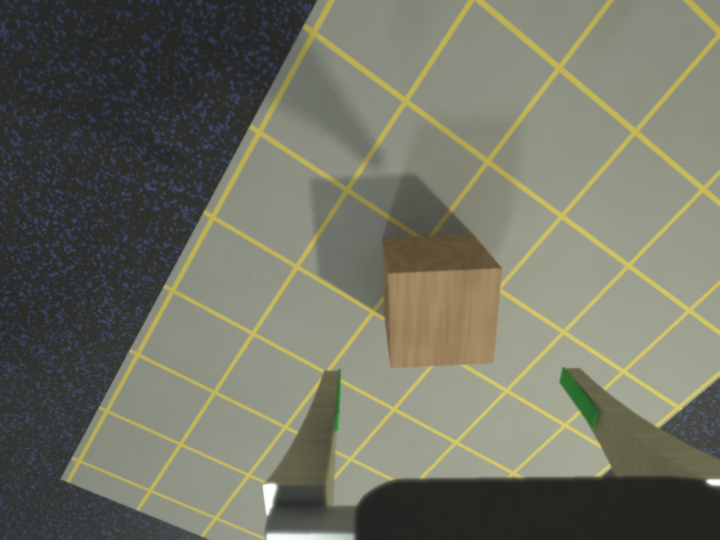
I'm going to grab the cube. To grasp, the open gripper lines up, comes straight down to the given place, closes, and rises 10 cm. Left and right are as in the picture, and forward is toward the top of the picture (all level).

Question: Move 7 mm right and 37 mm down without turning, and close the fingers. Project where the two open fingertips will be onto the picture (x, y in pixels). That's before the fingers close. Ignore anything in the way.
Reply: (359, 322) and (536, 321)

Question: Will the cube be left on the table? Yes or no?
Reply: Yes
